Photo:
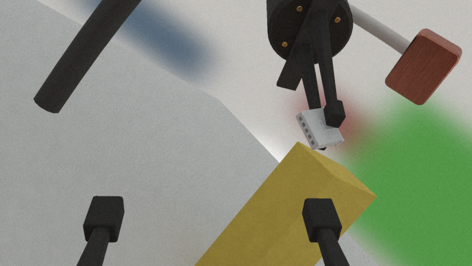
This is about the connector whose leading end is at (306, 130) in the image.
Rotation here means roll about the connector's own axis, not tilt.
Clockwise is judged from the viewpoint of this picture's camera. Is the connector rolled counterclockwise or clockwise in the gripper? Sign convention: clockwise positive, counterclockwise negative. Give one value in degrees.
+16
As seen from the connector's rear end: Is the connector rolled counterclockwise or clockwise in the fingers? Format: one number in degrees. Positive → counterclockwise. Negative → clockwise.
+16
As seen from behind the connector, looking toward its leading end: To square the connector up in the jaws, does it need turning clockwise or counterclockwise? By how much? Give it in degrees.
Clockwise, 16 degrees
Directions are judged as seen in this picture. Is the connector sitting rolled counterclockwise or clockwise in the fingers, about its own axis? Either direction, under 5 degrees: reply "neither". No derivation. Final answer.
Clockwise
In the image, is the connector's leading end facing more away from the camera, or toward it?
Toward
